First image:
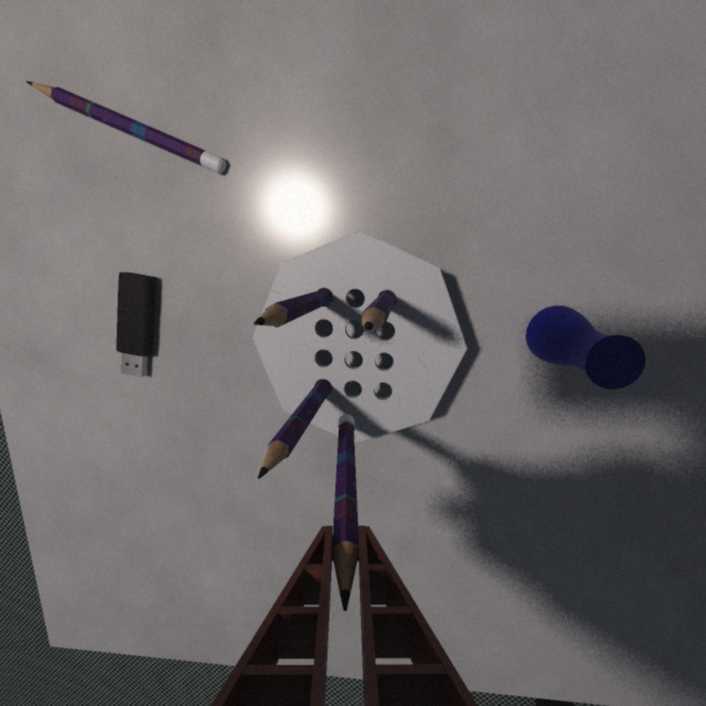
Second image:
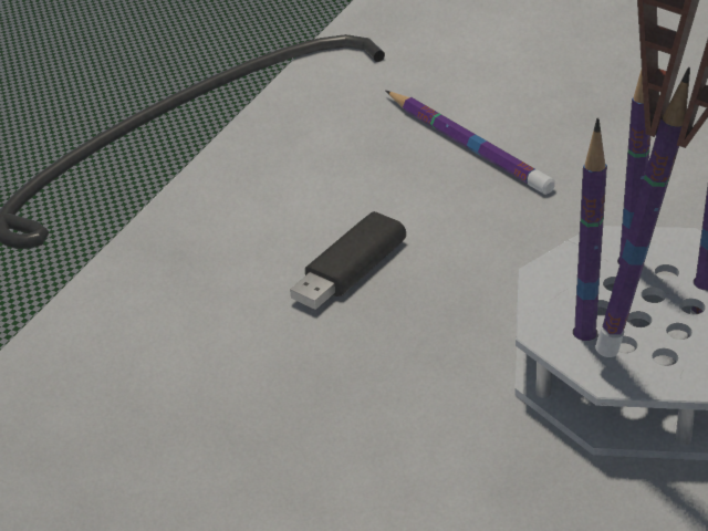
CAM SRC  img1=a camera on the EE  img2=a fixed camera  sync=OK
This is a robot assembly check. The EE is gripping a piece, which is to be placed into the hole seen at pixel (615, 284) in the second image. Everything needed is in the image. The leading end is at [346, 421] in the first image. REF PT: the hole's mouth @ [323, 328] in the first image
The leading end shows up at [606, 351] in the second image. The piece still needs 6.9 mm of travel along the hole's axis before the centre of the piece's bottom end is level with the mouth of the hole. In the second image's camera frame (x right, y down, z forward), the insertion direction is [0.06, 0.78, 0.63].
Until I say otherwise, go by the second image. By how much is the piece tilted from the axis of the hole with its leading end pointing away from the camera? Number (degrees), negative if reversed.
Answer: 1
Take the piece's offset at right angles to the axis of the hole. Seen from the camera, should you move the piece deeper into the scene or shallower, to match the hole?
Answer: Deeper
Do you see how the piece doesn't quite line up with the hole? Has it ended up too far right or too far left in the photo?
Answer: It's ended up too far left.
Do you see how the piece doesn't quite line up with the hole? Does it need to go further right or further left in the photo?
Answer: It needs to go further right.
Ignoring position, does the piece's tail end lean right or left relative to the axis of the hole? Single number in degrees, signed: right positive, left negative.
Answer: 9
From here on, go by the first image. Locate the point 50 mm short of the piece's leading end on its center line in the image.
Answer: [345, 475]
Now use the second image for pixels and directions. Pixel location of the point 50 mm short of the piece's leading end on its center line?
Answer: [642, 228]
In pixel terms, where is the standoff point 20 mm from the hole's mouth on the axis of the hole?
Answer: [618, 237]
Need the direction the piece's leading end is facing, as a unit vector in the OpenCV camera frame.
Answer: [-0.08, 0.74, 0.66]
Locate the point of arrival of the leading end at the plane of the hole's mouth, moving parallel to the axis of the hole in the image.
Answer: [605, 367]
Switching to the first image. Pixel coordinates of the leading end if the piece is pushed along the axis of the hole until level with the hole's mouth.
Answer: [348, 415]
